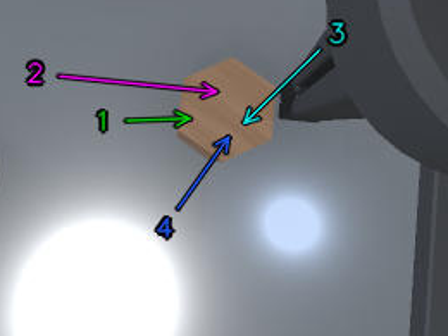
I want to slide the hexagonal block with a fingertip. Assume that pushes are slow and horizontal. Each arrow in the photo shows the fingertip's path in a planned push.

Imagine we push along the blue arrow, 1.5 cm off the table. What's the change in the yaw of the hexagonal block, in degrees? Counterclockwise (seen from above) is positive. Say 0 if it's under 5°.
32
